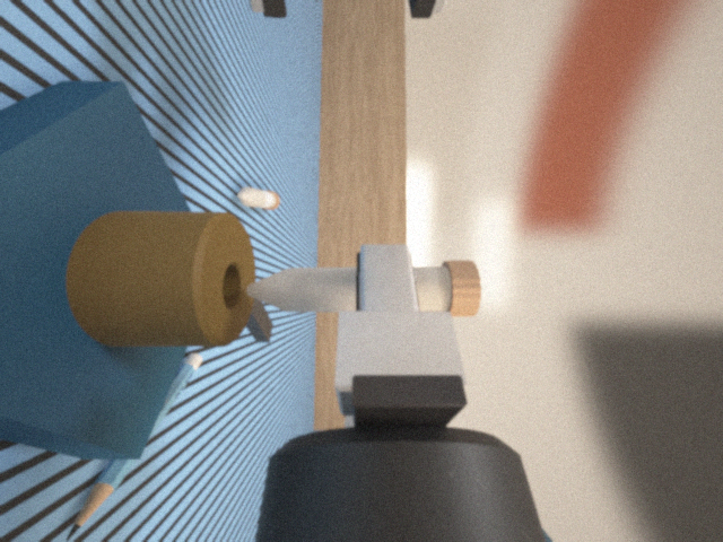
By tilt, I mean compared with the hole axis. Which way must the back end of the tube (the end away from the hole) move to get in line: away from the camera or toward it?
Away from the camera
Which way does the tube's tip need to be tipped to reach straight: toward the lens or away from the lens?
Toward the lens, by 2.3°.
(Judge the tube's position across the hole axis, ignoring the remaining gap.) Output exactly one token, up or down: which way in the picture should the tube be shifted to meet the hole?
up
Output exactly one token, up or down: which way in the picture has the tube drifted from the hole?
down
